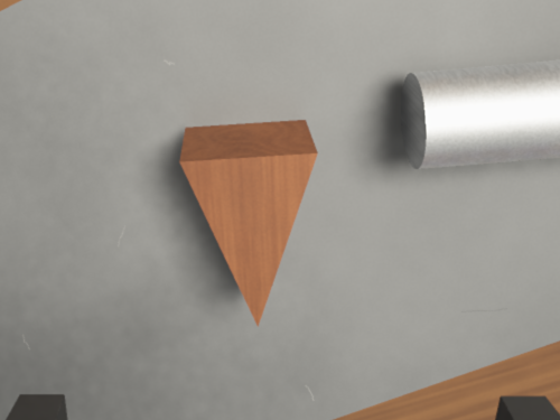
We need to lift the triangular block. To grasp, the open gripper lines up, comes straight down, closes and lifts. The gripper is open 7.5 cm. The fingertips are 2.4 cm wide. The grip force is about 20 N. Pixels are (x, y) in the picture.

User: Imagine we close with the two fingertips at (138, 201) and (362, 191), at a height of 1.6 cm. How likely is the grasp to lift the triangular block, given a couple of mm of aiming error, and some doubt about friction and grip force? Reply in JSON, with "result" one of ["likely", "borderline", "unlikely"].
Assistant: {"result": "likely"}
